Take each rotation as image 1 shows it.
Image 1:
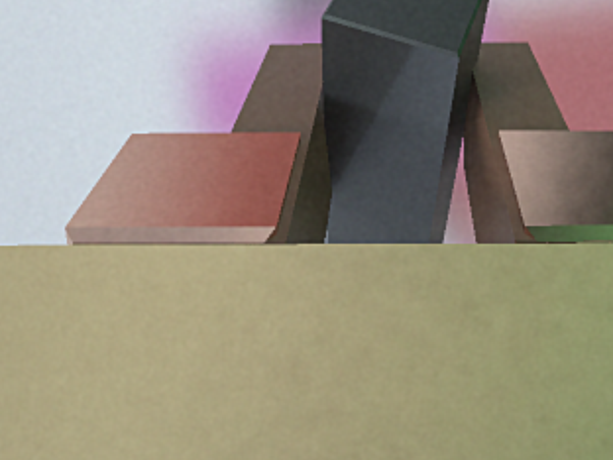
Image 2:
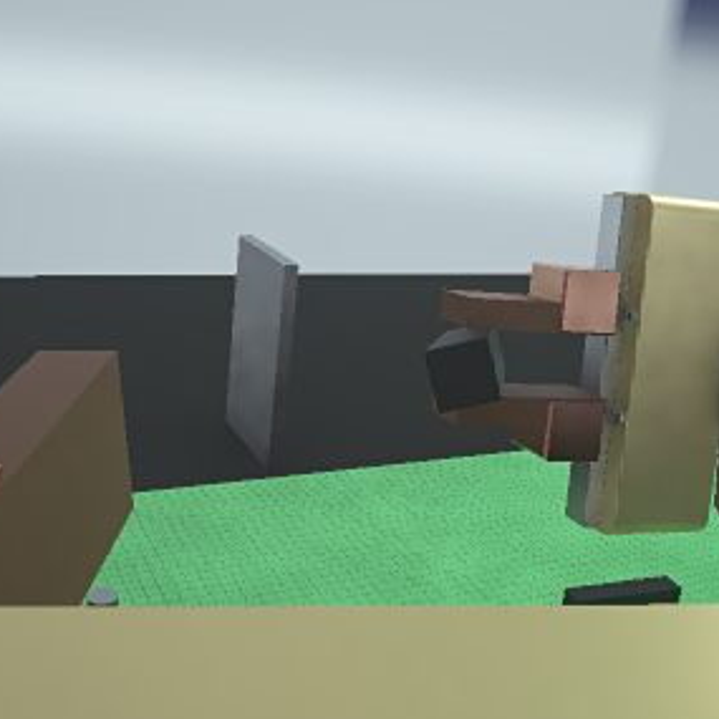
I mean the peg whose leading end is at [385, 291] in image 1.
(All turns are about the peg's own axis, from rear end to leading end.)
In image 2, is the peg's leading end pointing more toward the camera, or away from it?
toward
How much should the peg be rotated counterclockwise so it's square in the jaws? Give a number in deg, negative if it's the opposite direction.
20
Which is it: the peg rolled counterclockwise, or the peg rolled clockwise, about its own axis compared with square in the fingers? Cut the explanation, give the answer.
clockwise
